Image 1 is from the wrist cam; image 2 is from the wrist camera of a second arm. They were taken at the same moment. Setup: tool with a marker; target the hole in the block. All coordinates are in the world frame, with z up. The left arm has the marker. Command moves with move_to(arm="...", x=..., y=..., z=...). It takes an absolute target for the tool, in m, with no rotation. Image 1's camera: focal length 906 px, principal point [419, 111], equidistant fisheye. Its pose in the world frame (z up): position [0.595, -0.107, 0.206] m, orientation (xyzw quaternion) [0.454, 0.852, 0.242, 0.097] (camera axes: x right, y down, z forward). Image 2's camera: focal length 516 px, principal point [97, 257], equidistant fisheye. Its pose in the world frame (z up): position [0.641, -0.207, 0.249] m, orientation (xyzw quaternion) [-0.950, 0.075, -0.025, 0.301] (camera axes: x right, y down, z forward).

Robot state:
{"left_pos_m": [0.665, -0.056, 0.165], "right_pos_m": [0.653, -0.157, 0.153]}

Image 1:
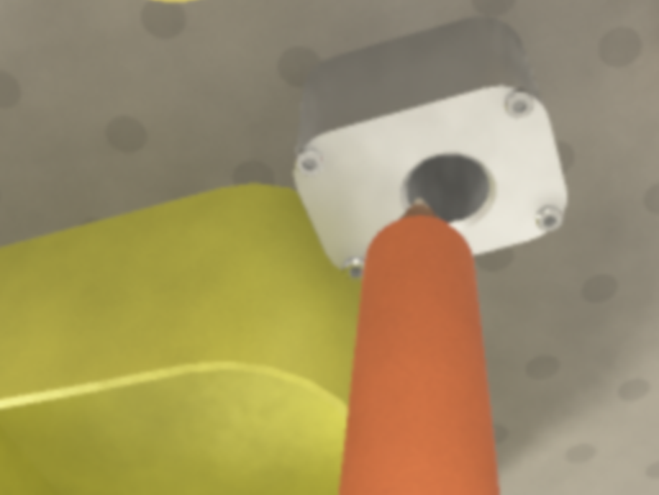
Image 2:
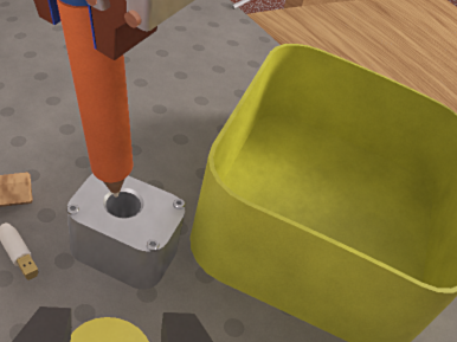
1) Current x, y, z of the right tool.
[0.653, -0.157, 0.153]
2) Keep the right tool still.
move_to(arm="right", x=0.653, y=-0.157, z=0.153)
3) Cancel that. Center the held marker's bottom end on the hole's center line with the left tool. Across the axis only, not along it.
move_to(arm="left", x=0.673, y=-0.041, z=0.165)
